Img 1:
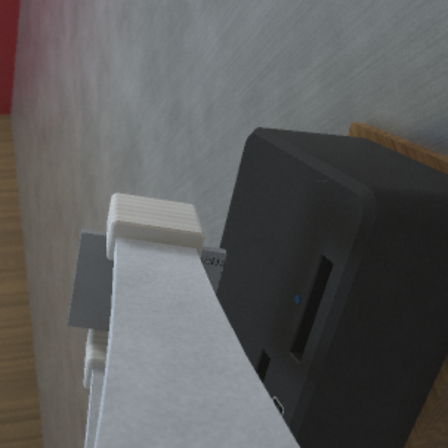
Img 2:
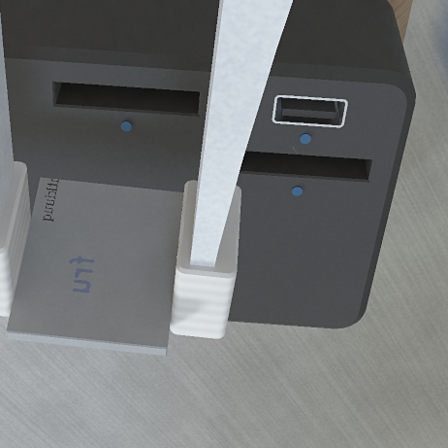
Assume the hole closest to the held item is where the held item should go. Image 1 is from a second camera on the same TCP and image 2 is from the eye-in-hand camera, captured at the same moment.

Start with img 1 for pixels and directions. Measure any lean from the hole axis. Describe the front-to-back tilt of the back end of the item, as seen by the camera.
Leaning away from the camera
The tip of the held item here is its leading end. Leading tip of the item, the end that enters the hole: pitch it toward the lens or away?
Away
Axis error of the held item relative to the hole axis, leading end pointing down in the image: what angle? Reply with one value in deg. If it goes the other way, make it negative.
7
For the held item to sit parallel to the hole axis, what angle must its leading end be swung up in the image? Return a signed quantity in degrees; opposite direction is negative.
7
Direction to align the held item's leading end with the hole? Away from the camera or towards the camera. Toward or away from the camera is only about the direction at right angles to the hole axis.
towards
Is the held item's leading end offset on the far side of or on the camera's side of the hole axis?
far side
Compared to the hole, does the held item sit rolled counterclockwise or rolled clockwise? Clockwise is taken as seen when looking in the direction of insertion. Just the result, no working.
clockwise
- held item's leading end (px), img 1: (213, 298)
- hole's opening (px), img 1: (310, 310)
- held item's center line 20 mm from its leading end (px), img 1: (126, 286)
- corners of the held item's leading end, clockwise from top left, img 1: (225, 249), (227, 253), (202, 343), (200, 338)
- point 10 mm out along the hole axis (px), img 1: (271, 310)
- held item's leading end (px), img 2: (112, 188)
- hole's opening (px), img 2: (126, 98)
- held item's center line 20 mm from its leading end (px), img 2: (97, 281)
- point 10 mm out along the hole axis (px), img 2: (121, 126)
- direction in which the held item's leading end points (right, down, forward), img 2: [0.09, -0.83, 0.55]
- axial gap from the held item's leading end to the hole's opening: 22 mm
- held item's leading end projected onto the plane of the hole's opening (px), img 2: (124, 122)
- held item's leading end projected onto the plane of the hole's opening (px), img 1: (300, 299)
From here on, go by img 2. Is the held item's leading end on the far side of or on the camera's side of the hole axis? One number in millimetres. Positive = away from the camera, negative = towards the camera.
5
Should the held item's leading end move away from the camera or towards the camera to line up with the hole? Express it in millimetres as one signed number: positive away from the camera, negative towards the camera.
-5
